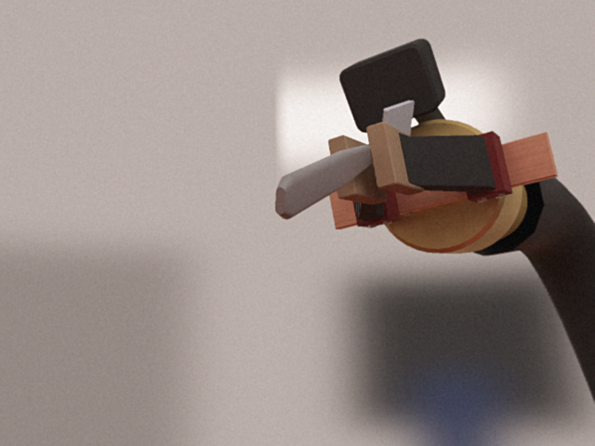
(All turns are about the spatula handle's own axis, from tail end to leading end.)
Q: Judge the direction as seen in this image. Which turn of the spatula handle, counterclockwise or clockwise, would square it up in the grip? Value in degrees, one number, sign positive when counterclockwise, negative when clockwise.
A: 24
